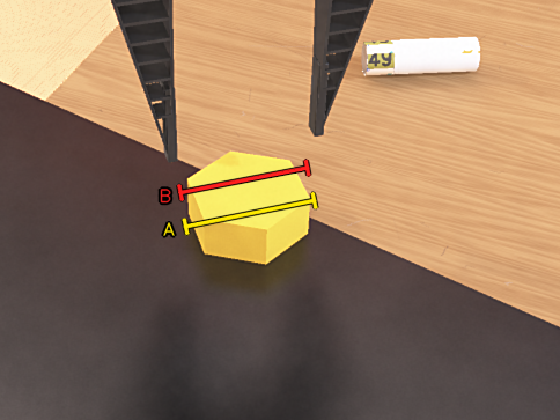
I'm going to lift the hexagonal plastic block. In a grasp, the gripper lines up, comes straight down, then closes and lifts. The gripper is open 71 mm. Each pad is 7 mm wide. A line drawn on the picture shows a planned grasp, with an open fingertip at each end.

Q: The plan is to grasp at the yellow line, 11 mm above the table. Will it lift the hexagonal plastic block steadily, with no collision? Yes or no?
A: Yes
